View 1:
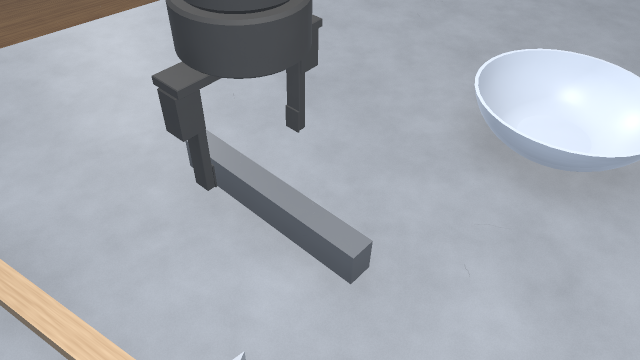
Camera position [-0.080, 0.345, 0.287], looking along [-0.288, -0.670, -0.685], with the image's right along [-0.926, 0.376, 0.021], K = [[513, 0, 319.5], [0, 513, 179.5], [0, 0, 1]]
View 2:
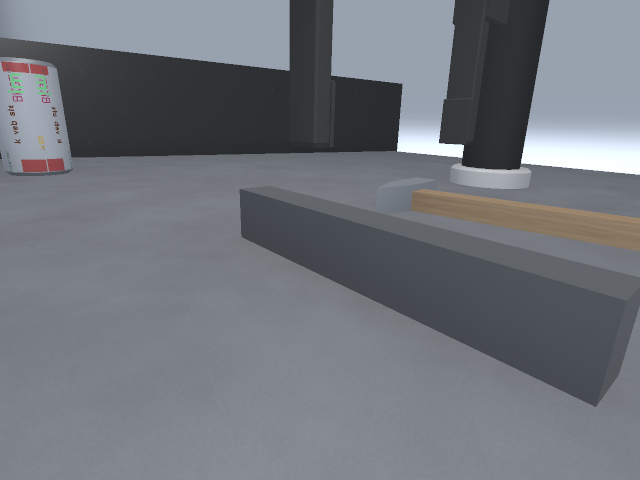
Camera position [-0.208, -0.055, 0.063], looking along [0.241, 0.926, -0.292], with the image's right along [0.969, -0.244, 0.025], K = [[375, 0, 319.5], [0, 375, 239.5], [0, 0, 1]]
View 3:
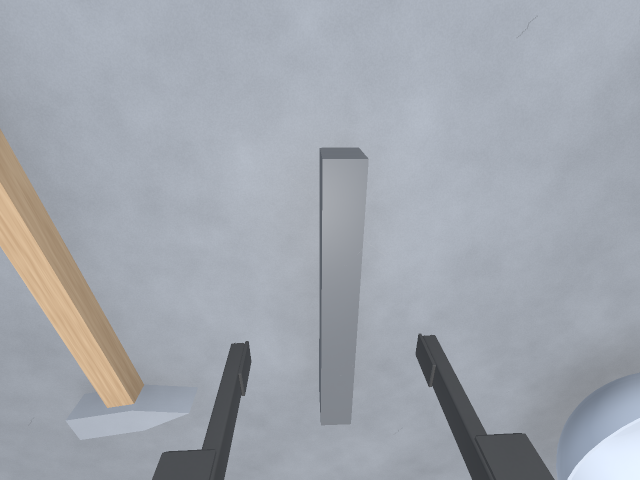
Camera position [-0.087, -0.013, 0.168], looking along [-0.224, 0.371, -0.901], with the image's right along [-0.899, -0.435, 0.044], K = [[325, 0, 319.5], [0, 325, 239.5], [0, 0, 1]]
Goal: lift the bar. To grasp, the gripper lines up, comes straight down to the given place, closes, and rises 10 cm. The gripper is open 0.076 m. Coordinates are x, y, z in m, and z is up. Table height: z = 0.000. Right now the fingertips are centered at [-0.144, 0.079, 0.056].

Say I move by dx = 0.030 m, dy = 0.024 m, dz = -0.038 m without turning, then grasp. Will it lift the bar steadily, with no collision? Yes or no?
No
